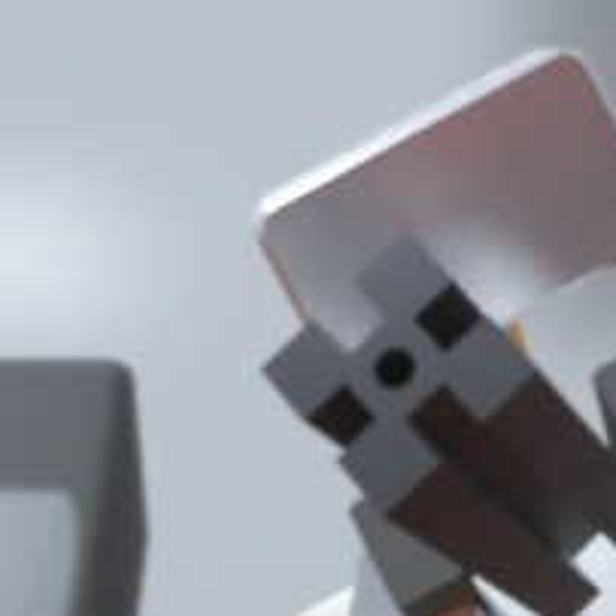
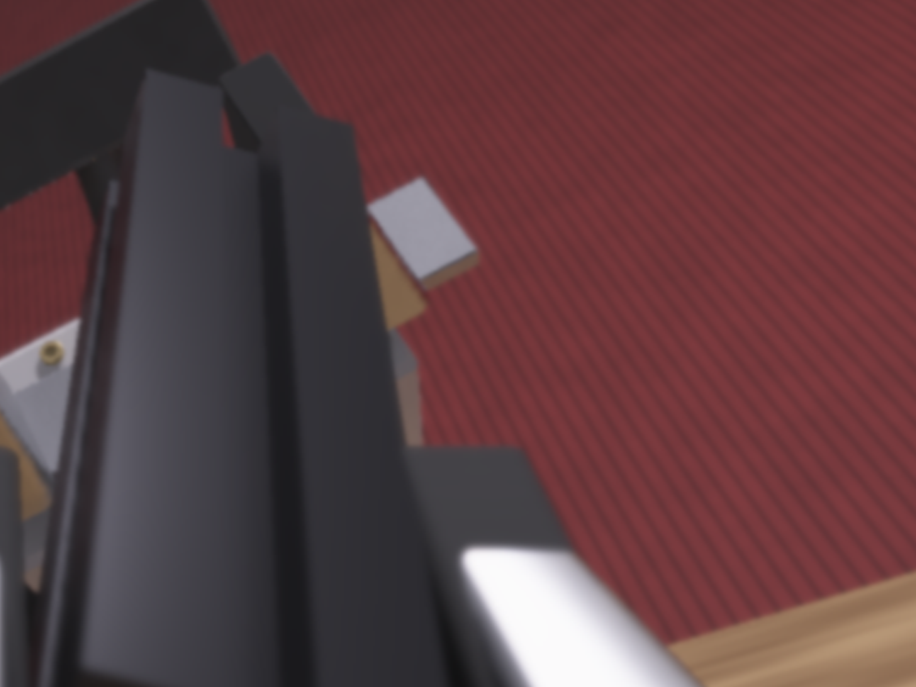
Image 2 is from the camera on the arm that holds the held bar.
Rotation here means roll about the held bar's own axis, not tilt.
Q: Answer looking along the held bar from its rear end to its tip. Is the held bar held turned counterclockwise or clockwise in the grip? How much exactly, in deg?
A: 12° clockwise

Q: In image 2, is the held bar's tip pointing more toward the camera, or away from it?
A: Away
